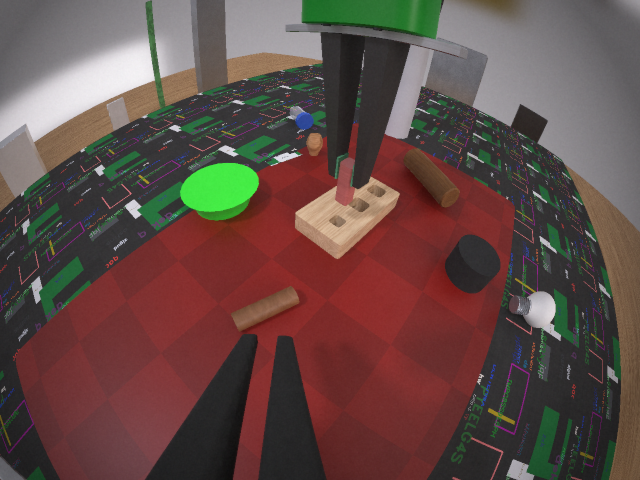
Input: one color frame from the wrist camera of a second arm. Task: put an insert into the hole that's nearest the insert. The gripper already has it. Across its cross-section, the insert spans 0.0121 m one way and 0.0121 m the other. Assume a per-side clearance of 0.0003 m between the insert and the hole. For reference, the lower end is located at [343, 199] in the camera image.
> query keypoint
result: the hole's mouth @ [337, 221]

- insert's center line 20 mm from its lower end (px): [347, 181]
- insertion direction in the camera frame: [-0.07, 0.65, 0.75]
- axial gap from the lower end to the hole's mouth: 0.0235 m
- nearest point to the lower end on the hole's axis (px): [341, 201]
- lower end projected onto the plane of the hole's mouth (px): [339, 219]

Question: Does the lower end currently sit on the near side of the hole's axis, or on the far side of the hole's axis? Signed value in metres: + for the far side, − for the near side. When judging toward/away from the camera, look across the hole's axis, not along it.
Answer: 0.0025

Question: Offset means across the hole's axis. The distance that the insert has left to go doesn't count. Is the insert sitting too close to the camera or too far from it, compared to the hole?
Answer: Too far

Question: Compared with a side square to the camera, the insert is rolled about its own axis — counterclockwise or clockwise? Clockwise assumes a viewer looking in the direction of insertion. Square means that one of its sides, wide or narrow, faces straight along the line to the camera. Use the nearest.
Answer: clockwise

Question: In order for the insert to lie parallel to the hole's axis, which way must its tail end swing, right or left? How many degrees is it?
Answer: right, 1°

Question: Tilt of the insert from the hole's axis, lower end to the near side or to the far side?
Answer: far side

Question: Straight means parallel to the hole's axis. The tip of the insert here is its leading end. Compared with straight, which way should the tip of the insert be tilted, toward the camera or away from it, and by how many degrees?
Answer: Toward the camera, 4°

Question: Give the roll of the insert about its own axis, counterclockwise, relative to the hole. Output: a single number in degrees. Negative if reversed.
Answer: 0

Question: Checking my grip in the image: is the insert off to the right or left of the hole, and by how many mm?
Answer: Right, 1.5 mm

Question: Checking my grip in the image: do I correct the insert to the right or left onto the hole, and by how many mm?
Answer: Left, 1.5 mm
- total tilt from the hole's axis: 4°
